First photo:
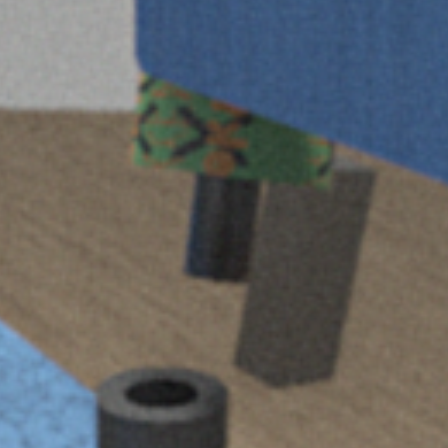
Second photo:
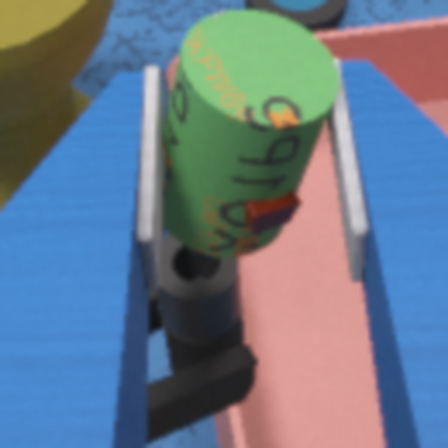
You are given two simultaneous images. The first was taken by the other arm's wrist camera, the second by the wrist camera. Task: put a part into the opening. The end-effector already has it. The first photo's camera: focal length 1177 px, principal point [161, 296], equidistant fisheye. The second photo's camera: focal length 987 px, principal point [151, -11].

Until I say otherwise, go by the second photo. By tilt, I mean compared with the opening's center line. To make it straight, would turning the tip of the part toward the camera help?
Yes
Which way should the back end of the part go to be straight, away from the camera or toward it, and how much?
Away from the camera, 2 degrees.
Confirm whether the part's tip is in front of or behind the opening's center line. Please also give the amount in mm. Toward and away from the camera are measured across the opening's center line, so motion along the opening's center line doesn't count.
In front, 4 mm
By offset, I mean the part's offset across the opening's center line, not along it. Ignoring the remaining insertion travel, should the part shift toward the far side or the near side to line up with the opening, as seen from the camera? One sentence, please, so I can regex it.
It should shift toward the far side.
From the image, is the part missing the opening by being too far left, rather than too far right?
No
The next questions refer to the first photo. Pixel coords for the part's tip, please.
[216, 278]
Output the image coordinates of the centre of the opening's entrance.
[161, 392]
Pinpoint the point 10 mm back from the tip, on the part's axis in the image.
[232, 151]
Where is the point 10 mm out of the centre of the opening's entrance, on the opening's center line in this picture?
[161, 275]
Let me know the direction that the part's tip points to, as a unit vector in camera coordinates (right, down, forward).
[-0.12, 0.99, 0.12]
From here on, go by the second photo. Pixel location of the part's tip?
[205, 239]
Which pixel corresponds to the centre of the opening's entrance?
[195, 261]
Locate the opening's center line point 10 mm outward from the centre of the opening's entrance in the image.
[189, 211]
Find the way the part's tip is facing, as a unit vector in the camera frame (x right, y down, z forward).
[-0.15, 0.75, 0.64]
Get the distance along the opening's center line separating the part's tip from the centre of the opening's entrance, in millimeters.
10 mm
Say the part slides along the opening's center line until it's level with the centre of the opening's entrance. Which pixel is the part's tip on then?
[210, 287]
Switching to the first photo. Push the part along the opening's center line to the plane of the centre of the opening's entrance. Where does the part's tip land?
[214, 393]
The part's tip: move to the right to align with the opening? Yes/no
No
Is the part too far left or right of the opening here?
right
